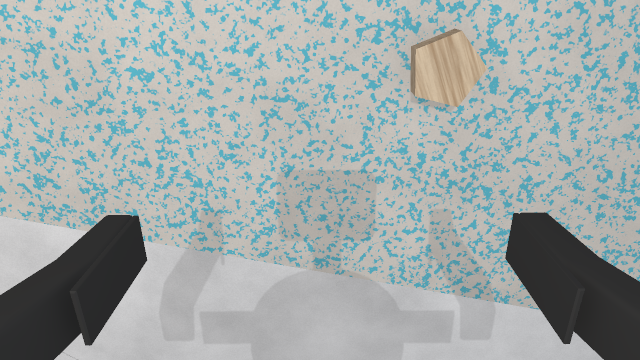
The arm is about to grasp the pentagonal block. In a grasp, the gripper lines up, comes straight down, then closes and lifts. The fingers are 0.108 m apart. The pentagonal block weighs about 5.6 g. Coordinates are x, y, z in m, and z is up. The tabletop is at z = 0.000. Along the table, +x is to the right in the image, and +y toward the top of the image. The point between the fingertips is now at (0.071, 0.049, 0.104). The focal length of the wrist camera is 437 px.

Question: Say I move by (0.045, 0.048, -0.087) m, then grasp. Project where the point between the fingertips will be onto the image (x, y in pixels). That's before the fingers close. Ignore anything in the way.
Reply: (427, 37)

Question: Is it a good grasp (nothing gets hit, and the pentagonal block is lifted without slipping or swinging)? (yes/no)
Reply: no

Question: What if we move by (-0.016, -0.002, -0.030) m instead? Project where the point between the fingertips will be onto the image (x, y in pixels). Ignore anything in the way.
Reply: (281, 199)

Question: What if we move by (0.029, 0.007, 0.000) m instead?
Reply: (425, 215)

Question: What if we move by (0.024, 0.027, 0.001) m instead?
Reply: (415, 151)

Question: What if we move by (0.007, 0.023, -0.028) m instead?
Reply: (346, 133)

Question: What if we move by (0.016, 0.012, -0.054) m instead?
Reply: (364, 140)

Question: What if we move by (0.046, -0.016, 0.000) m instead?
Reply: (474, 282)

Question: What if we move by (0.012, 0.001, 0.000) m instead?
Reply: (365, 235)

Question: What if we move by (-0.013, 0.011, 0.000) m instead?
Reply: (280, 203)
